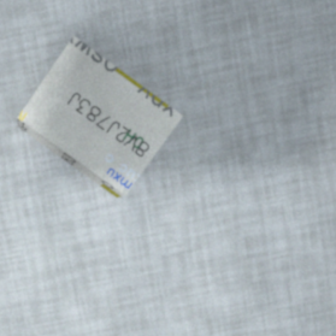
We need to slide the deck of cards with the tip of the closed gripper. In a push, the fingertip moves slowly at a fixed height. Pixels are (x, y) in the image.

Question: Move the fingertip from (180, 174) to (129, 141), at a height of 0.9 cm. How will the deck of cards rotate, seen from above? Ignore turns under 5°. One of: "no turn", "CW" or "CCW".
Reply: no turn
